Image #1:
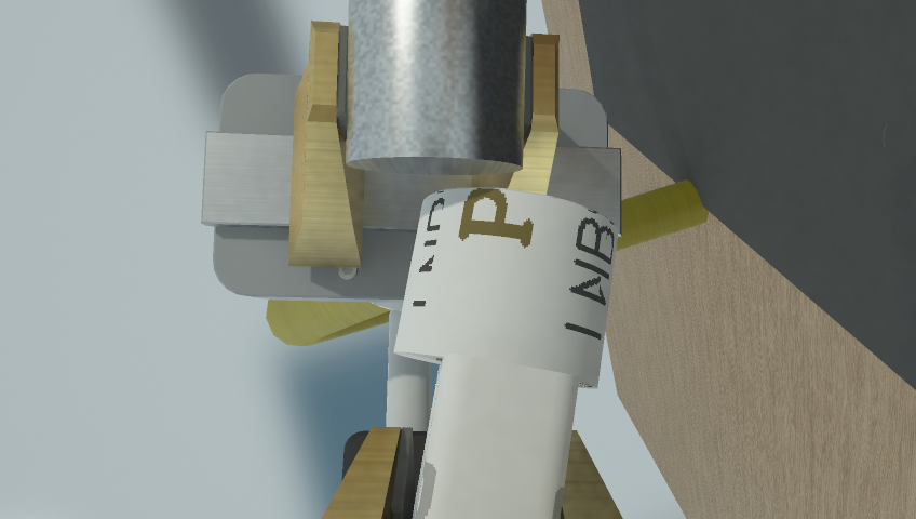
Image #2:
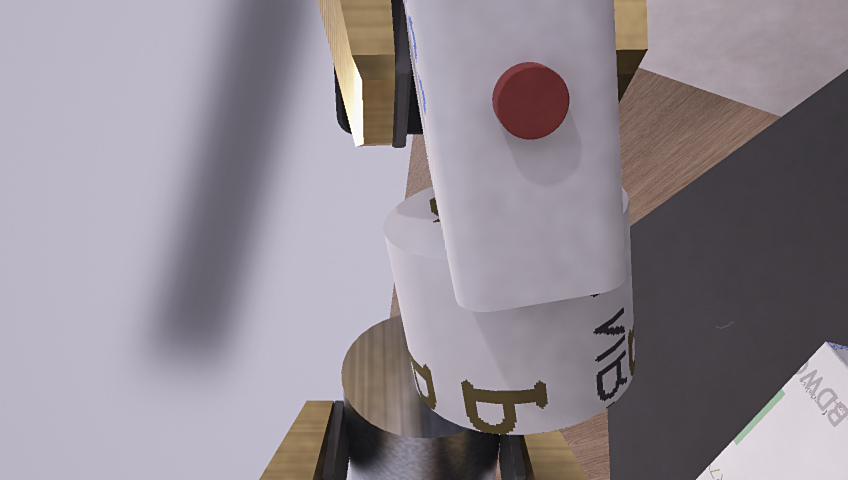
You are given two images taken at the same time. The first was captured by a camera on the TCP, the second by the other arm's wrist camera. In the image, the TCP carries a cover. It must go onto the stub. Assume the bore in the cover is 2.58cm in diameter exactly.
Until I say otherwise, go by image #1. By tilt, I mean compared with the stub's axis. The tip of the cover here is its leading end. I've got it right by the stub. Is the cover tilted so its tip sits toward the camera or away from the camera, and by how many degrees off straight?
Tip away from the camera, 13°

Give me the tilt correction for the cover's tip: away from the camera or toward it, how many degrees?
Toward the camera, 13°

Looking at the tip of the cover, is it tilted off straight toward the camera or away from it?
Away

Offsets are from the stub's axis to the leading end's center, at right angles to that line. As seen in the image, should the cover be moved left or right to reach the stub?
Left

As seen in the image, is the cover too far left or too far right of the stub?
Too far right

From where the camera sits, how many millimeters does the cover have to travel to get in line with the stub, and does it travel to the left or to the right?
12 mm, to the left

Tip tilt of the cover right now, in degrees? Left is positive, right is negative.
-8°

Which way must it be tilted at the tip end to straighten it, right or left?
left

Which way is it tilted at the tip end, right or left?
right

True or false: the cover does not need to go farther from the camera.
True

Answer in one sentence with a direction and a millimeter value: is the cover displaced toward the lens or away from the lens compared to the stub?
It is displaced 6 mm away from the lens.
